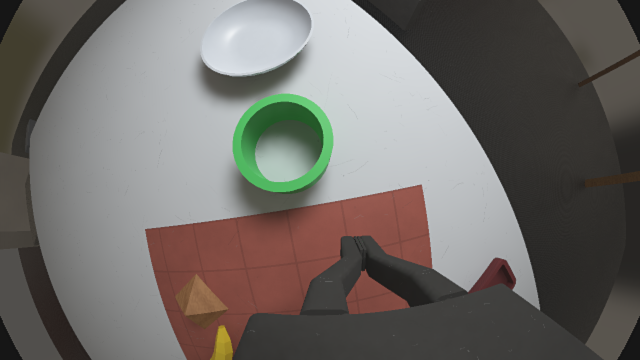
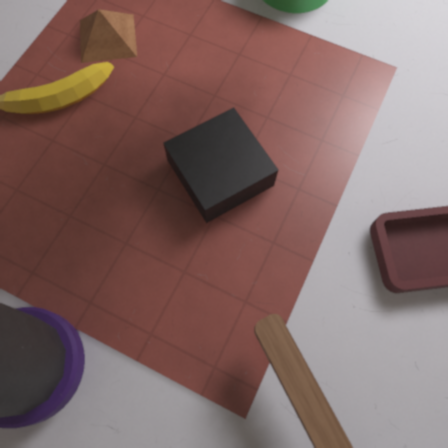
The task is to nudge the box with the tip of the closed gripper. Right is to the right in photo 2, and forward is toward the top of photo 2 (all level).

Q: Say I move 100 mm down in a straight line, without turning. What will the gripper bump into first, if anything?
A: The table
